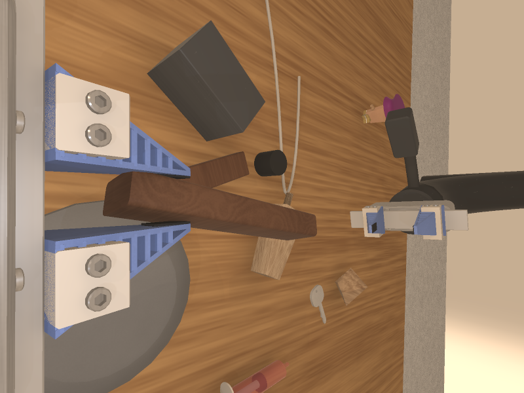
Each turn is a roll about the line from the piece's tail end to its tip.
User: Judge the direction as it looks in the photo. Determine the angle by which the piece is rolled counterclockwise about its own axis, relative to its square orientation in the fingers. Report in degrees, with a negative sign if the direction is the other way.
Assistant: 12.0
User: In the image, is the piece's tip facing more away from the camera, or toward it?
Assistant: Away
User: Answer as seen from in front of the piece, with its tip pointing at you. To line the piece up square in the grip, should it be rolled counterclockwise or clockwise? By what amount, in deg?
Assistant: Counterclockwise, 12.0 degrees
